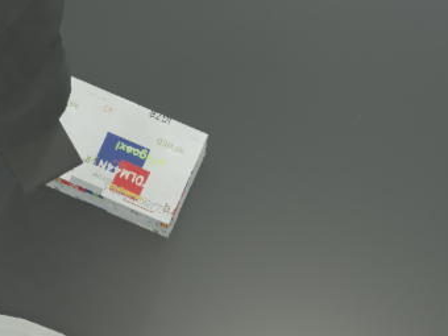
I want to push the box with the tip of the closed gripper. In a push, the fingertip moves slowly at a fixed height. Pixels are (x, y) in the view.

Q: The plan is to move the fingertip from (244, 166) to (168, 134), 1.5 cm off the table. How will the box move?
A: It slides, and turns counterclockwise by about 25° (seen from above).
